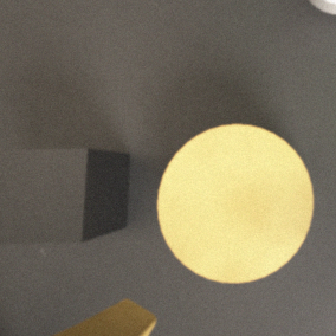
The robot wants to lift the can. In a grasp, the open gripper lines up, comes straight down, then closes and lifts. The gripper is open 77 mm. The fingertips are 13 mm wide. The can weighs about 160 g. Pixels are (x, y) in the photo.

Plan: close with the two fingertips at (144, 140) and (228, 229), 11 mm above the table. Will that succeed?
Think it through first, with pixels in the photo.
Way in: a finger hits the can at (227, 230).
Answer: No.
